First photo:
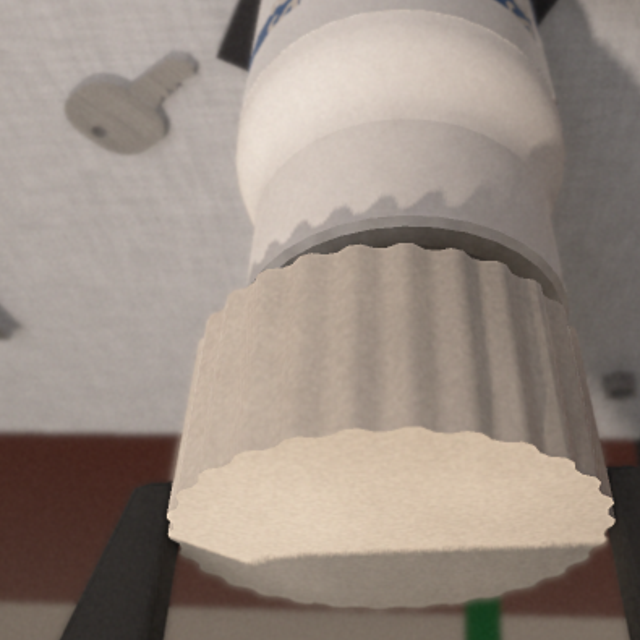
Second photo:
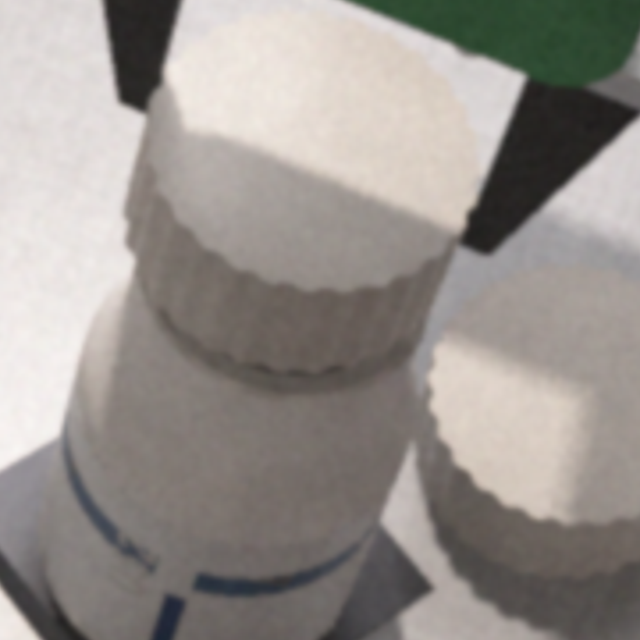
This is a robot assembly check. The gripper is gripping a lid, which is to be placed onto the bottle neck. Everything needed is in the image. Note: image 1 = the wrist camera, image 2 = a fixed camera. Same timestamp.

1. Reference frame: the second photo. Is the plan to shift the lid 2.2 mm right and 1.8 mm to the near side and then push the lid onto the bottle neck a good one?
Yes. It's already straight, so go ahead.
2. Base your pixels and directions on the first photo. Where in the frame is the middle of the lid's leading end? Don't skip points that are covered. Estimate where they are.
(389, 374)
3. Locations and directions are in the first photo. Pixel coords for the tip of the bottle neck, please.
(405, 337)
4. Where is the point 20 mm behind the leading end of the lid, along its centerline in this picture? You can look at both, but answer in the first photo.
(391, 513)
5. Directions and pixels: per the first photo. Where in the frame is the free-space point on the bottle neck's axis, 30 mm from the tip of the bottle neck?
(412, 541)
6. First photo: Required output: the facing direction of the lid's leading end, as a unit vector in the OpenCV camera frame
[-0.02, -0.77, 0.63]
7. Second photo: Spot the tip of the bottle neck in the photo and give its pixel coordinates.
(287, 270)
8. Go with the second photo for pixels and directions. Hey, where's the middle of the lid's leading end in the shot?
(285, 232)
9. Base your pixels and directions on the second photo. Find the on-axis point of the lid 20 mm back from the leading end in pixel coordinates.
(309, 159)
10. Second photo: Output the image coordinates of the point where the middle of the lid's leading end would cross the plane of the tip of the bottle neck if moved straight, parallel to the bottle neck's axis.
(277, 257)
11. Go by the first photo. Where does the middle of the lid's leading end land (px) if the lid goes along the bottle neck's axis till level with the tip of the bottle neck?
(388, 331)
